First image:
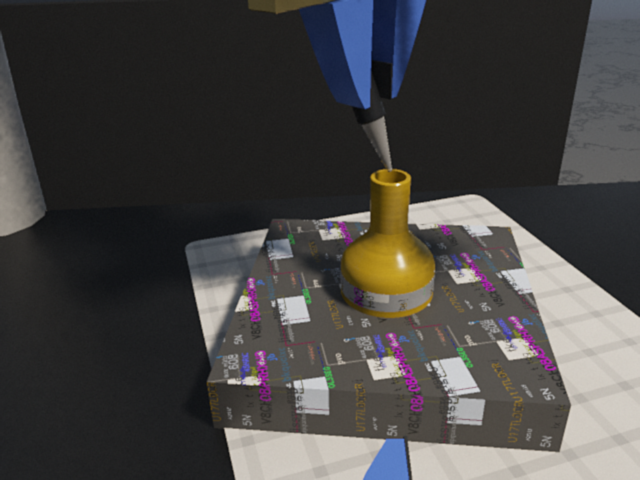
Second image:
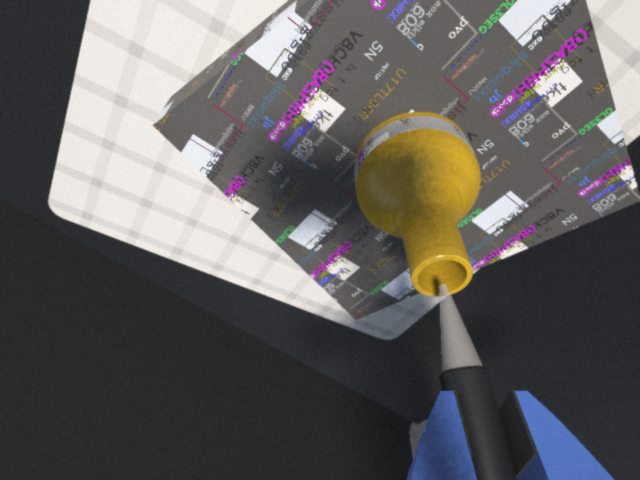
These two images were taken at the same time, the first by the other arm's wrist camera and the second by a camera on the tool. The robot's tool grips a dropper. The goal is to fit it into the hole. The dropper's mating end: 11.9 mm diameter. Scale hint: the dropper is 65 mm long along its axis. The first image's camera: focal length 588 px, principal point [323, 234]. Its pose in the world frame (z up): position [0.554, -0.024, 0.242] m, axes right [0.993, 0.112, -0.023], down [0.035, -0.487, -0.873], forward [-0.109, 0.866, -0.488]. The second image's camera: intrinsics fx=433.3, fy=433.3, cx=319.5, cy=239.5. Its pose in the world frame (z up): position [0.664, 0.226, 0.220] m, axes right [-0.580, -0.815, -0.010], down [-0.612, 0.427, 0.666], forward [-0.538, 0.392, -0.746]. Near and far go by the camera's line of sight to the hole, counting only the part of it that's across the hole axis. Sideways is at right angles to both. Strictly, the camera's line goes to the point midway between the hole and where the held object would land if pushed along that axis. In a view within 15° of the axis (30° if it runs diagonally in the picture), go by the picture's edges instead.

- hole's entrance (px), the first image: [390, 176]
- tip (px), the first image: [389, 170]
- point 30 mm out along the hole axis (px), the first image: [392, 119]
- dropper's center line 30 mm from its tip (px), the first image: [370, 115]
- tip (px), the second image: [442, 285]
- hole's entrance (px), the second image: [442, 277]
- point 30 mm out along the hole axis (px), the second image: [463, 354]
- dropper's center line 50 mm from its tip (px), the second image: [481, 452]
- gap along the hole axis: 2.9 mm
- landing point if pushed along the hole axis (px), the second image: [441, 278]
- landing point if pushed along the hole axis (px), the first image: [389, 176]

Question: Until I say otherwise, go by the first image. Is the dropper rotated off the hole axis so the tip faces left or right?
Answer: right

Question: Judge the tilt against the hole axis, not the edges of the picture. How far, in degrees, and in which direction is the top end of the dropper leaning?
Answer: 20° to the left

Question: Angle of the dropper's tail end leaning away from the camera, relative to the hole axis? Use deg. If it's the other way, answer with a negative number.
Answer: 8

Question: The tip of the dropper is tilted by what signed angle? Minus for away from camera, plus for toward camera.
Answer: +8°

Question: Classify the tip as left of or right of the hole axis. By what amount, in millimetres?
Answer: left, 0.5 mm

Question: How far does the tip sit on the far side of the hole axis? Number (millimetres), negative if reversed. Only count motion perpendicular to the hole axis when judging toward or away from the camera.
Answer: 0.6
